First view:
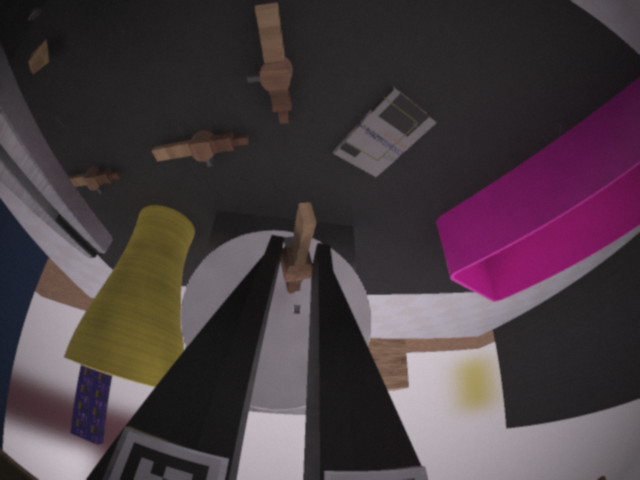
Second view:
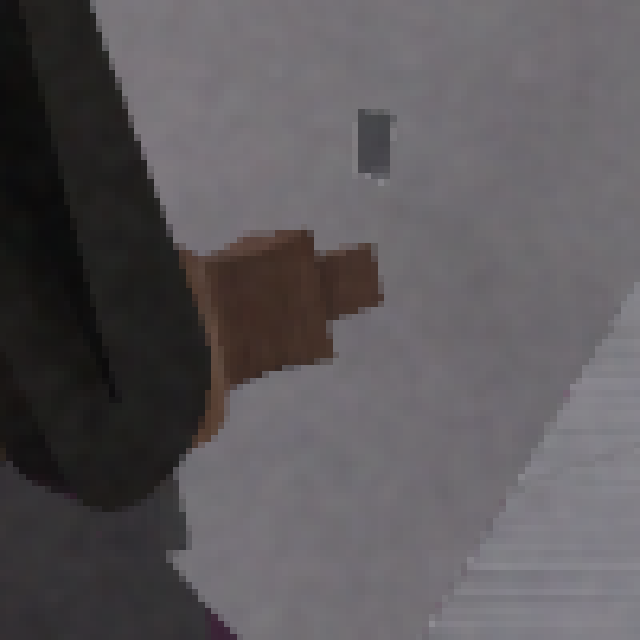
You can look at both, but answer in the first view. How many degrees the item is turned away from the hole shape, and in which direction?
14° counterclockwise
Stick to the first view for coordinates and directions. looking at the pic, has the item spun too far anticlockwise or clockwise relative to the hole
anticlockwise
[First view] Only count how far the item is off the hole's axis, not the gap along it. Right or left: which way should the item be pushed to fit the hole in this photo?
It should be pushed to the right.
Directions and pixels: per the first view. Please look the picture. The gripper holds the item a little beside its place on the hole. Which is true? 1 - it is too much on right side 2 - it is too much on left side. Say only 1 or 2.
2
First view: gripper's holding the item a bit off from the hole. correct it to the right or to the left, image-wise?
to the right
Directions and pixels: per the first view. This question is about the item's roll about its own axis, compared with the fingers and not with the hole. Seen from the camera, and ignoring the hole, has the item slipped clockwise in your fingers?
No
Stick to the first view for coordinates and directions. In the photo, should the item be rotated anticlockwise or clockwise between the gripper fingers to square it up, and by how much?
It should be rotated 19° clockwise between the fingers.
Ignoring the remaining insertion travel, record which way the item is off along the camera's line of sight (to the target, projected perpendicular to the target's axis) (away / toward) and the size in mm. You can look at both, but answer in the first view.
Away, 7 mm
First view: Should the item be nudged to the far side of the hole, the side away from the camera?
No
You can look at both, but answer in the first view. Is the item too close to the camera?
No.
